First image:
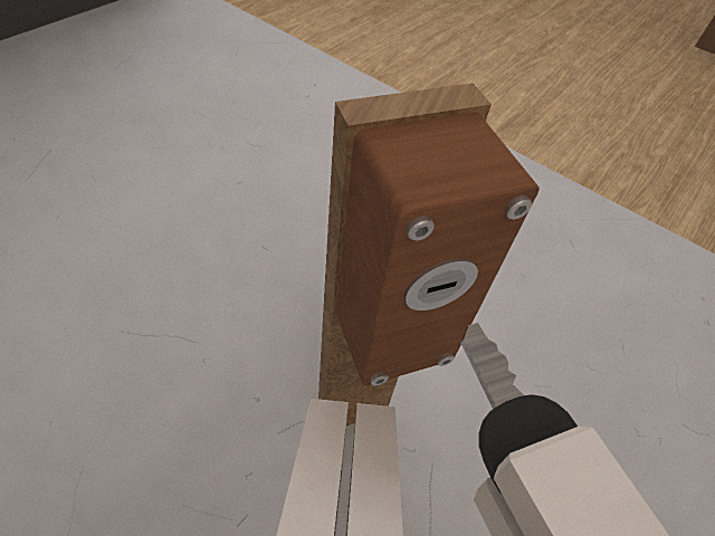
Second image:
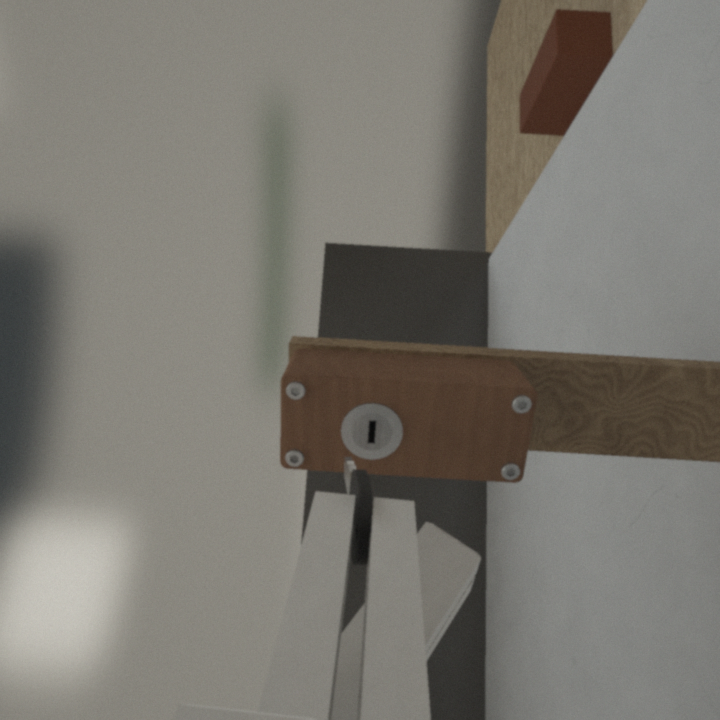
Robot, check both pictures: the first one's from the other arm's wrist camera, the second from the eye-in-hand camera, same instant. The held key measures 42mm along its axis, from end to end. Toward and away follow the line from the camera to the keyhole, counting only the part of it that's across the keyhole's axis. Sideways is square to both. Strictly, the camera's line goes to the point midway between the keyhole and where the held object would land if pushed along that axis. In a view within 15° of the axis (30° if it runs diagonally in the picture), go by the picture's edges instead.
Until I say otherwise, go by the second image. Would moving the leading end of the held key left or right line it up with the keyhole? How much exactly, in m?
right, 0.008 m

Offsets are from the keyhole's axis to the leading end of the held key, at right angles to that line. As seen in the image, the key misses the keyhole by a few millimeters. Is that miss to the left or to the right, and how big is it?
To the left, 8 mm

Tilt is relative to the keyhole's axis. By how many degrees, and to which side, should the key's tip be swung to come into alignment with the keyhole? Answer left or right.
8 degrees, right

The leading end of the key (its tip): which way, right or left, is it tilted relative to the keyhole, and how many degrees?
Left, 8°

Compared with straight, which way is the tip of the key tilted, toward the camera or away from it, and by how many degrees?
Away from the camera, 2°

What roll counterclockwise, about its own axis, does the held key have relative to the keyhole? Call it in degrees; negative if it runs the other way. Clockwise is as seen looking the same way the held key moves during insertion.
-1

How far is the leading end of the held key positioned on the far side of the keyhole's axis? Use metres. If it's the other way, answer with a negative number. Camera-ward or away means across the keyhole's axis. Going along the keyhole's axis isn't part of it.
0.002

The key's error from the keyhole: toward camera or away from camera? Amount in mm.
Away from camera, 2 mm.

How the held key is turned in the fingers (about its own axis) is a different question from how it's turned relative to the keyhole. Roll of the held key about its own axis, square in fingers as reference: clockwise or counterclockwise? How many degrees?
0°
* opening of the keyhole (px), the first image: (441, 287)
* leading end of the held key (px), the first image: (471, 325)
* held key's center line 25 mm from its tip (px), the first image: (521, 424)
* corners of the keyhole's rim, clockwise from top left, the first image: (428, 288), (457, 280), (455, 286), (426, 293)
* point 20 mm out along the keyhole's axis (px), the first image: (475, 348)
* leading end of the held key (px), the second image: (347, 460)
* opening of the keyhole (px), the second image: (371, 432)
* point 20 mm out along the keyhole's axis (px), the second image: (371, 460)
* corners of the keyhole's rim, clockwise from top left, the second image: (369, 420), (376, 420), (374, 443), (367, 443)
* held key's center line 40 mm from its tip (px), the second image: (363, 536)
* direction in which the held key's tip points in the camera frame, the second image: [-0.12, -0.30, 0.95]
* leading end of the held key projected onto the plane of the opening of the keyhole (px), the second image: (350, 435)
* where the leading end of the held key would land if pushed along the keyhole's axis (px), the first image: (441, 271)

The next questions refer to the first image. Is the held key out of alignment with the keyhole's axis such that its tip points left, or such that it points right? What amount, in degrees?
right, 3°

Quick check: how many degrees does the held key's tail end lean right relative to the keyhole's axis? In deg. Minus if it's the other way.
-3
